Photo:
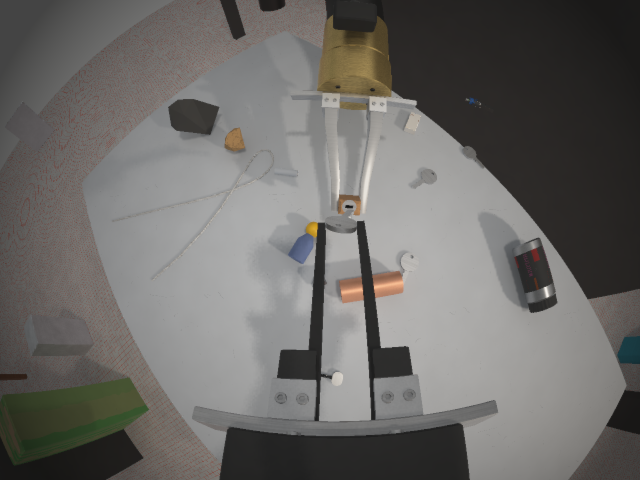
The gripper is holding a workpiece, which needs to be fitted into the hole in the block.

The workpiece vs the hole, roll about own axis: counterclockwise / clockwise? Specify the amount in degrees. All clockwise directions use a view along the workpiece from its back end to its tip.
Unclear from this view: probably between 25° clockwise and 7° counterclockwise. A closer look or another angle would help.

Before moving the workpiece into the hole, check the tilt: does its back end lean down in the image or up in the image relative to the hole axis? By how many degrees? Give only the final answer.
down, 3°

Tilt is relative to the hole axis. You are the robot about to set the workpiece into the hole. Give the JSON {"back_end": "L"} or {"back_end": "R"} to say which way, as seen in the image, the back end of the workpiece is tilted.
{"back_end": "L"}

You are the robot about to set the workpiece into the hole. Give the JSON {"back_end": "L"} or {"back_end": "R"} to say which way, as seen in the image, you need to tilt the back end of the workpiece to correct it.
{"back_end": "R"}

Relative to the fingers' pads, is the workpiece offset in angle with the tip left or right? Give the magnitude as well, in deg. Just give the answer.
right, 16°

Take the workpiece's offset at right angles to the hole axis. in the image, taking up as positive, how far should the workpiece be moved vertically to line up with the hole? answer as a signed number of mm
-3.4 mm

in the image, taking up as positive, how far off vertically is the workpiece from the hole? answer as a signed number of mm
+3.4 mm

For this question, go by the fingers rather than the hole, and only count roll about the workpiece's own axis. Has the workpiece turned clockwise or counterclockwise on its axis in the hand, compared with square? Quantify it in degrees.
Hard to tell from this view: probably between 22° clockwise and 10° counterclockwise. A closer look or another angle would help.

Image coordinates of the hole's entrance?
(349, 206)

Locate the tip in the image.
(351, 211)

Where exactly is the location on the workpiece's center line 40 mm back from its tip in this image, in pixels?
(337, 228)

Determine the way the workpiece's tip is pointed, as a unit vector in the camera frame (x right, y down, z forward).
[0.34, -0.38, 0.86]

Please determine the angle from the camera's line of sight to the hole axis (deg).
13°

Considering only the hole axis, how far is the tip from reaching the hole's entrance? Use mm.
Can't tell exactly when looking along the axis: probably 15 to 39 mm. A side view would settle it.

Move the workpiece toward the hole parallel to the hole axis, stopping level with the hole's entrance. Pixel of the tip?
(350, 203)

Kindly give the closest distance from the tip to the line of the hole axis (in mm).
3.5 mm
